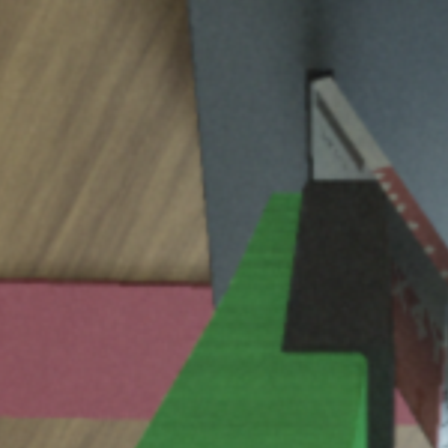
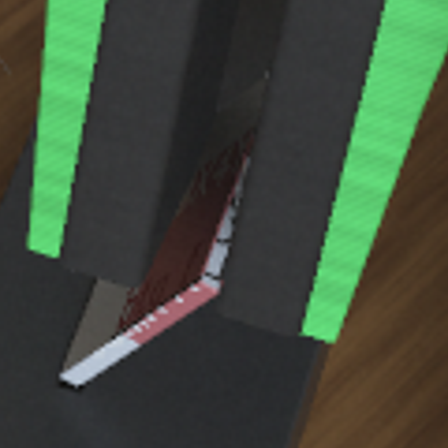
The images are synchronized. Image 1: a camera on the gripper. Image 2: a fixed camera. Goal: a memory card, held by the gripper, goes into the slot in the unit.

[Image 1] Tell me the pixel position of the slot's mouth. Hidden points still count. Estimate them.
(321, 160)
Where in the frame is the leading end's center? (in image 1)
(321, 164)
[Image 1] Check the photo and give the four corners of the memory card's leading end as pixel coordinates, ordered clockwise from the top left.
(311, 81), (329, 76), (329, 240), (313, 245)
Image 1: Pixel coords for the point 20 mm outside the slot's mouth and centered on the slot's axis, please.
(316, 289)
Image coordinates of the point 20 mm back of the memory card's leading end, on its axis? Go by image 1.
(398, 286)
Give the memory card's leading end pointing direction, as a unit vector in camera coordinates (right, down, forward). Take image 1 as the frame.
[-0.41, -0.55, 0.73]
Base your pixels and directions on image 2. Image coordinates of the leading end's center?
(107, 279)
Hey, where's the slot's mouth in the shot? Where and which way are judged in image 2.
(107, 283)
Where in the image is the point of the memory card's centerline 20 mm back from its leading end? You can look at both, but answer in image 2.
(192, 217)
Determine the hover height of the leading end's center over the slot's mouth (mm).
0.8
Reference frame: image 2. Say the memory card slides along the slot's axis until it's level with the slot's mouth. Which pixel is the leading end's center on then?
(107, 283)
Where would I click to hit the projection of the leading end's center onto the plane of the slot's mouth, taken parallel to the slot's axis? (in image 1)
(321, 160)
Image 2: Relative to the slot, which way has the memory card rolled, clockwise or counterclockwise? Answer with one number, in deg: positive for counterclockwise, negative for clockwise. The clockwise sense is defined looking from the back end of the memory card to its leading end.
-0.4
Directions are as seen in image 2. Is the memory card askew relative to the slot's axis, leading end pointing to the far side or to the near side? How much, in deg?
8.3° to the far side
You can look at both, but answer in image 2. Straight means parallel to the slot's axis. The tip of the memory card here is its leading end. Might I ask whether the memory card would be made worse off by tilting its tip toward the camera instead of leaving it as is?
No
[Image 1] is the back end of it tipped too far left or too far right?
right
